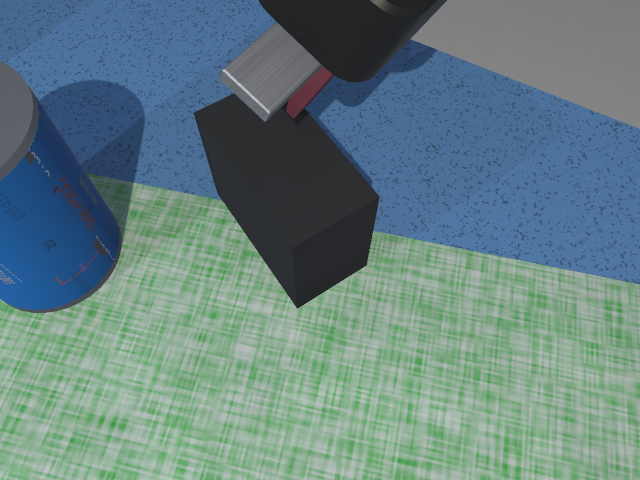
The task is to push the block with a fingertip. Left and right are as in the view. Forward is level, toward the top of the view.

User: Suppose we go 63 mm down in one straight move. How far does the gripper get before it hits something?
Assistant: About 1 mm
